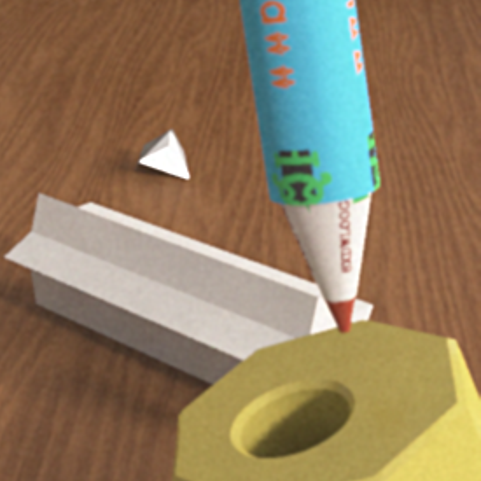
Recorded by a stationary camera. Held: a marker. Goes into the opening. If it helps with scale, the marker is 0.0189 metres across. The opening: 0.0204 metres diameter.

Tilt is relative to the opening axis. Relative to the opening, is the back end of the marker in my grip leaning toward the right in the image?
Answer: Yes
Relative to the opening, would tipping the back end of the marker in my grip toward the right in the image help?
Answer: No
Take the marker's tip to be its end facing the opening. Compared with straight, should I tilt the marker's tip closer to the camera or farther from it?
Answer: Farther from the camera.
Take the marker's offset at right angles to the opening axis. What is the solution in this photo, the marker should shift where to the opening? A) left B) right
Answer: A
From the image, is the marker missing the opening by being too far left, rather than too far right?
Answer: No
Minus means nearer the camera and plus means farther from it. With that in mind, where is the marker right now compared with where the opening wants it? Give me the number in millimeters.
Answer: +7 mm
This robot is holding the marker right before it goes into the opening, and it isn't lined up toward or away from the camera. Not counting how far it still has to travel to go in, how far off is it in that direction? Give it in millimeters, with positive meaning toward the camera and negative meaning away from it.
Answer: -7 mm
